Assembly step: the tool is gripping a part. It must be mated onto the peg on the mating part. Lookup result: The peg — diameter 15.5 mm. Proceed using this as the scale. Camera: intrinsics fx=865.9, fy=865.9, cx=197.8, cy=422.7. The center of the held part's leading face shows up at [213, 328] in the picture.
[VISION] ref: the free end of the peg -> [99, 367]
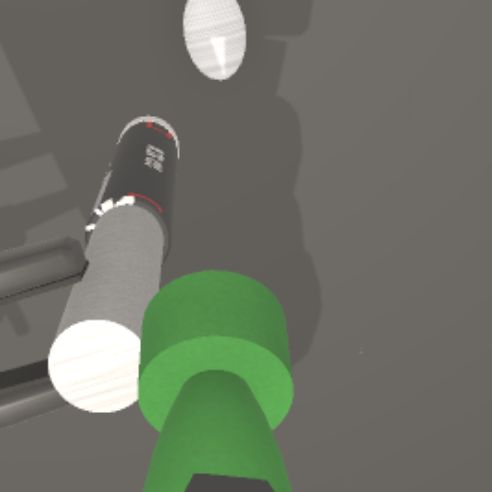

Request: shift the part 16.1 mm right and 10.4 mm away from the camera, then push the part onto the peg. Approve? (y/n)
No. That move goes the wrong way. Swing the part's rear end 17 degrees toward the camera, pivoting on its leading end. Shift the part 16.1 mm left and 10.4 mm away from the camera. Then push it straight on.
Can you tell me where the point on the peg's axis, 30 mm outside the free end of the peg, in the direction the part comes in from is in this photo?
[76, 471]
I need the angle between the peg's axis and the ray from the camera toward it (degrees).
26 degrees
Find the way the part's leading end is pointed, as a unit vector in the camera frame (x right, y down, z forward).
[0.00, -0.72, 0.70]
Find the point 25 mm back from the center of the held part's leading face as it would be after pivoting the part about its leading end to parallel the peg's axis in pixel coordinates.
[218, 410]
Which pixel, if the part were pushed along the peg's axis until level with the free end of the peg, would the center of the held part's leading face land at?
[213, 314]
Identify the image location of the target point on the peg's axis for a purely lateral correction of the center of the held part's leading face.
[96, 383]
